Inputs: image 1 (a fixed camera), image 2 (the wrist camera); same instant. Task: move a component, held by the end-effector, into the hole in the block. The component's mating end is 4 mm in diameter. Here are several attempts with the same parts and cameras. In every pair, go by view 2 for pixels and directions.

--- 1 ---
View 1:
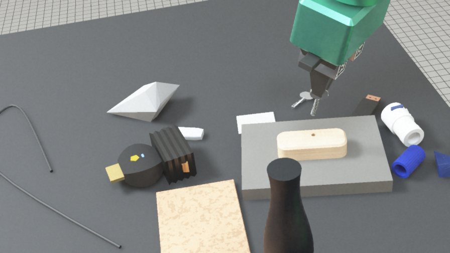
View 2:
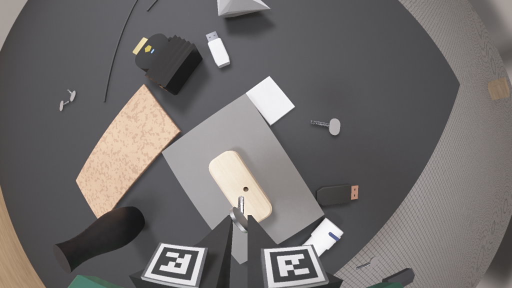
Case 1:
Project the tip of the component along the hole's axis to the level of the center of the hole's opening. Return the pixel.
x=243, y=190

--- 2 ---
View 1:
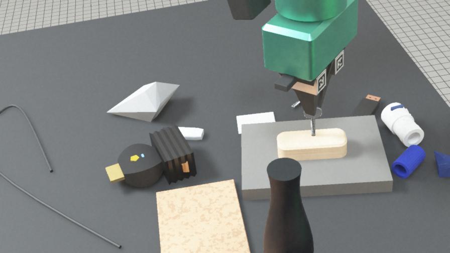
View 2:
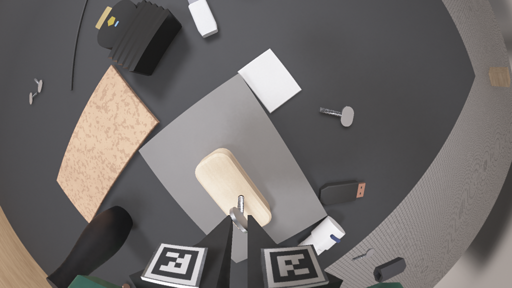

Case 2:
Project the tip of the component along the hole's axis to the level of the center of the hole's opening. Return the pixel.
x=241, y=197

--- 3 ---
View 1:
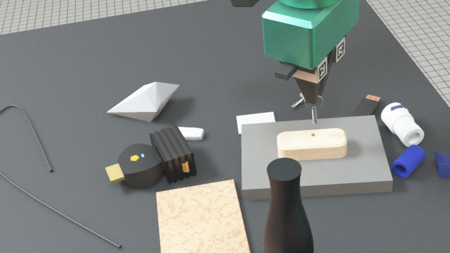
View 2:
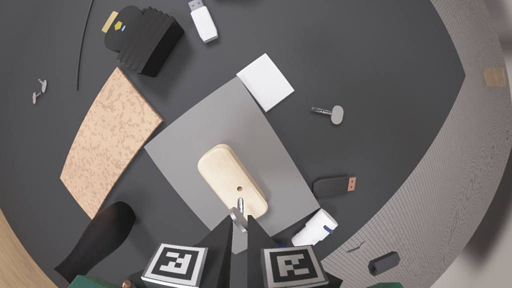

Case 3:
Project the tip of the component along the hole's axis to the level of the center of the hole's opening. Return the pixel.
x=240, y=190

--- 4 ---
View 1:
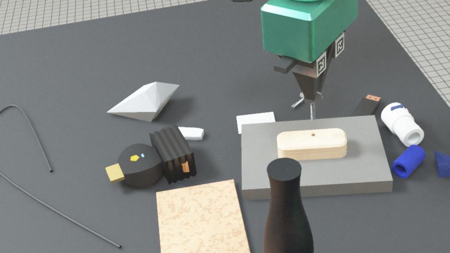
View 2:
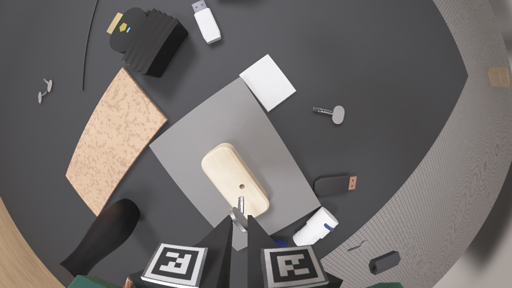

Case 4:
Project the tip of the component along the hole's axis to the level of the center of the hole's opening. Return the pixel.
x=242, y=186

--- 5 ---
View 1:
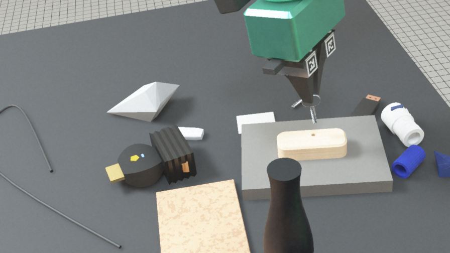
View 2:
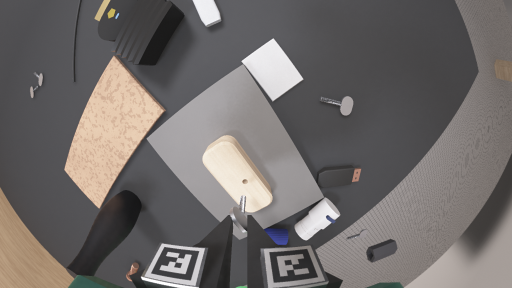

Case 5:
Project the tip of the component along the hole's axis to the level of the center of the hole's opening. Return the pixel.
x=243, y=184

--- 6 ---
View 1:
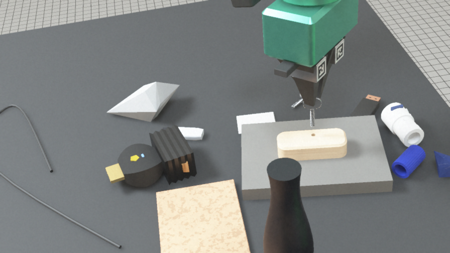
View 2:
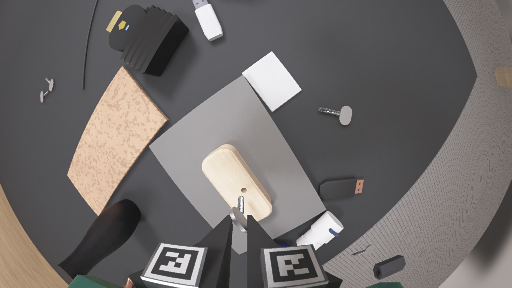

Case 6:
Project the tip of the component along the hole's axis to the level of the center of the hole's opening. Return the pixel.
x=242, y=190
